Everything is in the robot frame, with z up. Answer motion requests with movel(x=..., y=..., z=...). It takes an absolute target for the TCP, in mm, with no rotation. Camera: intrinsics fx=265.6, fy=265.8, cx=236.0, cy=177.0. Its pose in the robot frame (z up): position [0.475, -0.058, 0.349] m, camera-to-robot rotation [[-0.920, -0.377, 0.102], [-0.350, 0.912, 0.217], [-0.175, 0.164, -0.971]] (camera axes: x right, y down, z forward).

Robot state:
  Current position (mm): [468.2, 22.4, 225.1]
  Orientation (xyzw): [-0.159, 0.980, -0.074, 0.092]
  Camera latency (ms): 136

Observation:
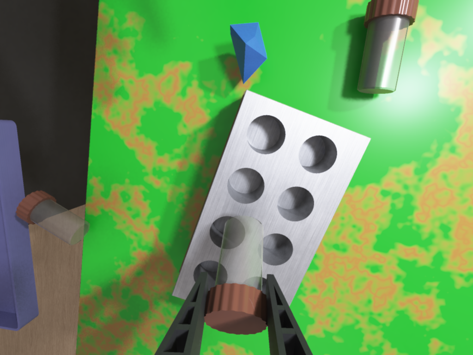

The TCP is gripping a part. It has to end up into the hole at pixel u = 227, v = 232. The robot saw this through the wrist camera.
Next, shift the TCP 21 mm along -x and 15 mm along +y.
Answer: movel(x=447.2, y=37.4, z=225.1)
